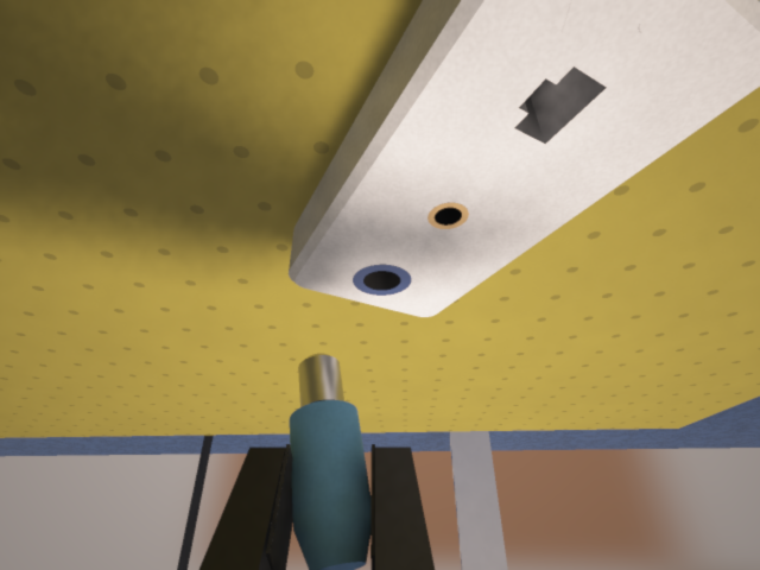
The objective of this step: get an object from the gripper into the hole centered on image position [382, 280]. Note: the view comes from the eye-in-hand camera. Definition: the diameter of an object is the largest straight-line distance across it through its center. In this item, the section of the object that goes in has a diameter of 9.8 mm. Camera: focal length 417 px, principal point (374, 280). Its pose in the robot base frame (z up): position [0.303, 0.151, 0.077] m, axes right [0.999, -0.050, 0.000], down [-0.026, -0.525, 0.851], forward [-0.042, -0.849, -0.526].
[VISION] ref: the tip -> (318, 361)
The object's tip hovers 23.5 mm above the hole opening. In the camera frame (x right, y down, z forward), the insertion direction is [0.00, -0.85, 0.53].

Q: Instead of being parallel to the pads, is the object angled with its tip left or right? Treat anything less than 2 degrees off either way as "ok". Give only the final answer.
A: Left
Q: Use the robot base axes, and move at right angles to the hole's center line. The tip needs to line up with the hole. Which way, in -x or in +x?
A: +x
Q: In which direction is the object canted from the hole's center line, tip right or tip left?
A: Left
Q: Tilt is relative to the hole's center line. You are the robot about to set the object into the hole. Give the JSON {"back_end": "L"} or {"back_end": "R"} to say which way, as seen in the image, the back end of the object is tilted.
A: {"back_end": "R"}
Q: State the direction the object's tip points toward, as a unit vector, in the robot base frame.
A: [-0.18, -0.17, -0.97]
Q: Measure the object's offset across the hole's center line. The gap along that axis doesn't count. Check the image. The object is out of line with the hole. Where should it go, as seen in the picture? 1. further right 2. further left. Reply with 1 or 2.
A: 1
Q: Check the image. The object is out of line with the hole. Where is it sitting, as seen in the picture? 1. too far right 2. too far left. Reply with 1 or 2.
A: 2
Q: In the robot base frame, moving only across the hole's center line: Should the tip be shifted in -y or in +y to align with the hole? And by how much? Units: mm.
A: -y, 2.1 mm
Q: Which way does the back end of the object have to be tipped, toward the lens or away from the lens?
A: Away from the lens
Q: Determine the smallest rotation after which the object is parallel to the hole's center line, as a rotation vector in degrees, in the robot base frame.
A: [10, -10, 0]
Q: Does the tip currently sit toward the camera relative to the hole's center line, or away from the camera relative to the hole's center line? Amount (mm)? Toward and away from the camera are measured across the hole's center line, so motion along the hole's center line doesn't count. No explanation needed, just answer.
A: Toward, 0.4 mm
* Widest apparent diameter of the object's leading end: 29 px
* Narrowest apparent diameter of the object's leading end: 15 px
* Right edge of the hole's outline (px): (400, 281)
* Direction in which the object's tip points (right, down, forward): [-0.17, -0.73, 0.66]
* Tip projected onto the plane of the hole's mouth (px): (324, 278)
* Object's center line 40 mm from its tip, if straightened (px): (303, 562)
